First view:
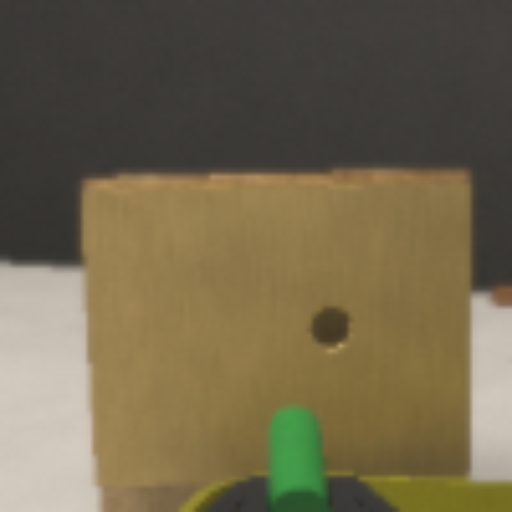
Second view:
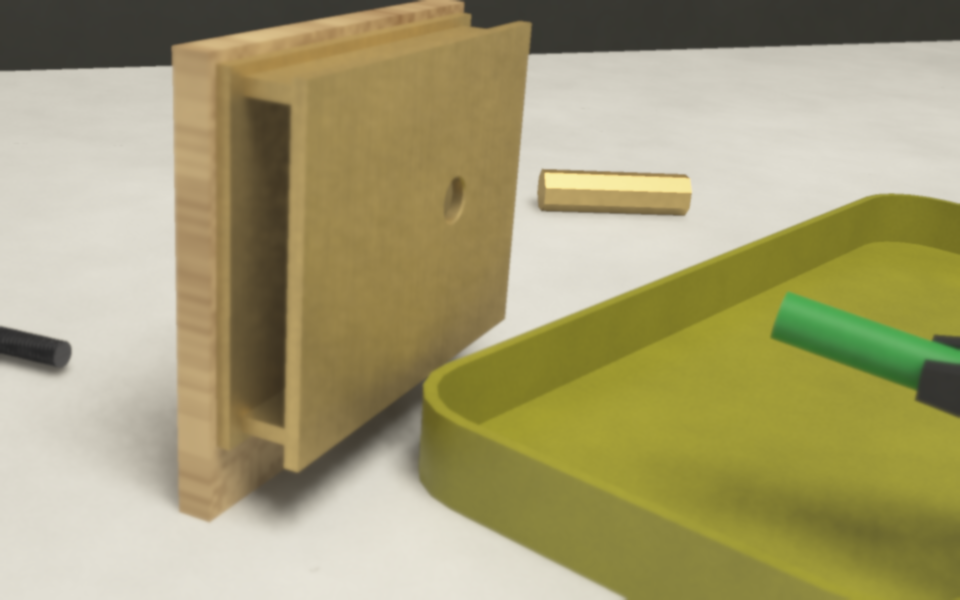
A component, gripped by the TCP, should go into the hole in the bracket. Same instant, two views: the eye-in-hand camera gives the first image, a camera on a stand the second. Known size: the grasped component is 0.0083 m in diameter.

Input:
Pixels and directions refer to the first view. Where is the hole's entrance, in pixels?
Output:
(330, 328)
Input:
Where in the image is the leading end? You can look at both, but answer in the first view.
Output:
(294, 430)
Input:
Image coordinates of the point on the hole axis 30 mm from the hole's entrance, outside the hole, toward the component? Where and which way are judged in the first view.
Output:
(336, 354)
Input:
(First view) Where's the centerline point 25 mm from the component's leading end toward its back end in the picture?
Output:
(299, 497)
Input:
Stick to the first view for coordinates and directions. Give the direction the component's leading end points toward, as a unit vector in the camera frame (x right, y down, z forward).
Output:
[-0.04, -0.27, 0.96]
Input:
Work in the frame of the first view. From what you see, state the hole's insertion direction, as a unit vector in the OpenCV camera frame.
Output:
[-0.02, -0.14, 0.99]
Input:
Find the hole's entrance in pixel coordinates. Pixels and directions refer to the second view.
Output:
(454, 200)
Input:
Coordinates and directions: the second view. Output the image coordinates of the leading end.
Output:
(779, 314)
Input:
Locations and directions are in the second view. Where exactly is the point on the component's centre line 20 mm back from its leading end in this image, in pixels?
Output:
(898, 357)
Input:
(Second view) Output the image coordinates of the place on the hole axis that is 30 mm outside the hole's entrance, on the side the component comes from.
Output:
(603, 231)
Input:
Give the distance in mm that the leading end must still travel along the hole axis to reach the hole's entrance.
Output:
65 mm
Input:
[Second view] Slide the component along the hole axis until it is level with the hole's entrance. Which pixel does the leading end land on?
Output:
(433, 238)
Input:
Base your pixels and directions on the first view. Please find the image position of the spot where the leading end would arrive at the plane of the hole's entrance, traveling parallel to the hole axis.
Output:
(294, 354)
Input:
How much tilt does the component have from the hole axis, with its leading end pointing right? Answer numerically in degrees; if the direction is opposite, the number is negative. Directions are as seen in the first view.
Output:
-1
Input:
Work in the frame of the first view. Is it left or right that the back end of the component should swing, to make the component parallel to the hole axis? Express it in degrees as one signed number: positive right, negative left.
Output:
-1
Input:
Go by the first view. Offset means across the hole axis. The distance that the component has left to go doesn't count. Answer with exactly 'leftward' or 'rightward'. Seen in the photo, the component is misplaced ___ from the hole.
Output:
leftward
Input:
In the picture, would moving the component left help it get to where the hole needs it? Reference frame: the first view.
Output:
No
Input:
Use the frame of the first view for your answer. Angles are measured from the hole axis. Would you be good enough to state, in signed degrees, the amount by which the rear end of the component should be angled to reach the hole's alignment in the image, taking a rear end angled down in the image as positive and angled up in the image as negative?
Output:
-8°
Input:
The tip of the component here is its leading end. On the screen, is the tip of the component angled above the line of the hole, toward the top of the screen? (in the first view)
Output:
Yes
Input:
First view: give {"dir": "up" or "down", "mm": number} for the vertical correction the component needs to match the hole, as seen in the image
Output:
{"dir": "up", "mm": 6}
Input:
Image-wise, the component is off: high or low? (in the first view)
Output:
Low
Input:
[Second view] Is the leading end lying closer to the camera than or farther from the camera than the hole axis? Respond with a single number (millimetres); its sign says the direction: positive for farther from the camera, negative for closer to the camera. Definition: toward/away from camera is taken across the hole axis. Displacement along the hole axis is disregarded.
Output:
-6
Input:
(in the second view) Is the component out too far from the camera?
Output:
No
